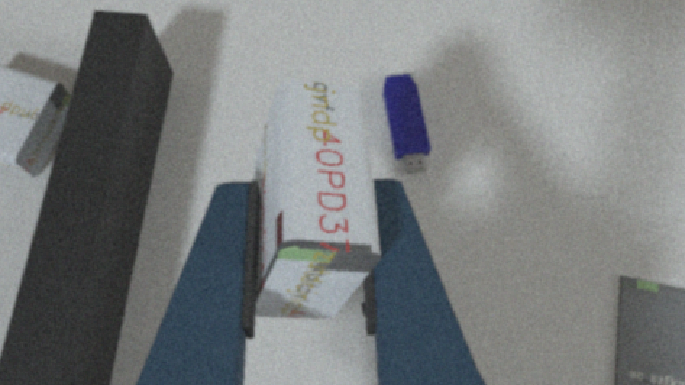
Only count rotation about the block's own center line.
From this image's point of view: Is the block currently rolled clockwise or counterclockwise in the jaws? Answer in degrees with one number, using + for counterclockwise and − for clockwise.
-15

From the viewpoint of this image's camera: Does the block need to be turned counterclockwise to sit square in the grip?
Yes

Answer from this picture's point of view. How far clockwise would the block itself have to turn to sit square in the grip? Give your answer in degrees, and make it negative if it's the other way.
-15
